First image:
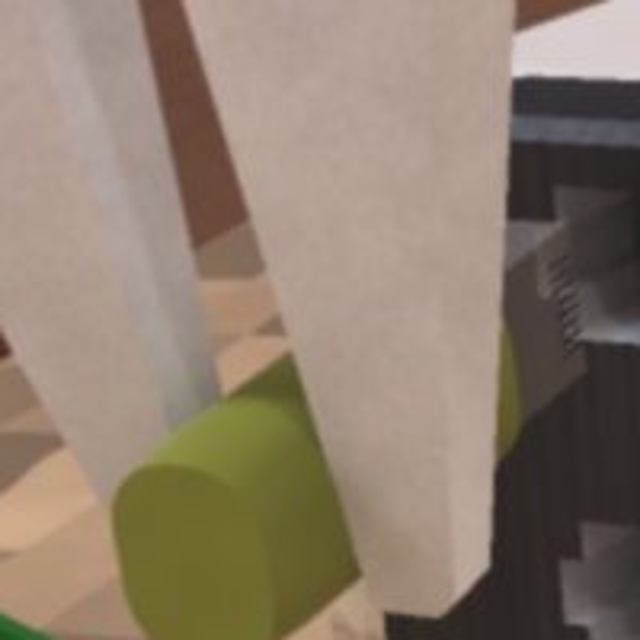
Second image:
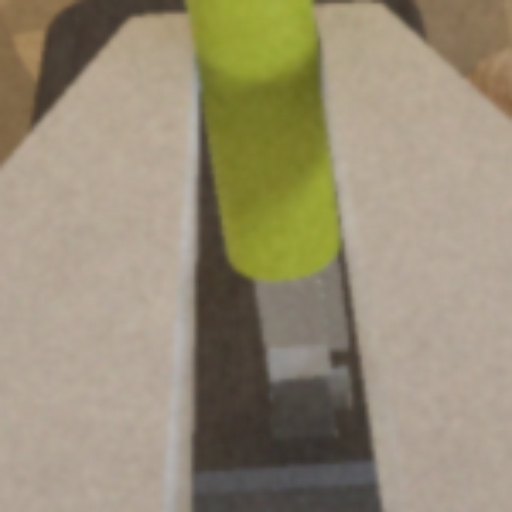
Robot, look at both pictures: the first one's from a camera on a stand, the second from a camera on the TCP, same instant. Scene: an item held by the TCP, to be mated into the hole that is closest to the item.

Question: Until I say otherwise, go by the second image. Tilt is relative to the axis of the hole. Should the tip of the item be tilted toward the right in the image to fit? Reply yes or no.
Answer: no
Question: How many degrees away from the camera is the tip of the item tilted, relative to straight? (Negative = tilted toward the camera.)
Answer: -6°
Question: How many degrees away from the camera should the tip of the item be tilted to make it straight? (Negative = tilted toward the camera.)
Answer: 6°
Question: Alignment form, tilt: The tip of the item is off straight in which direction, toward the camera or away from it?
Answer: The tip is off straight by 6° toward the camera.
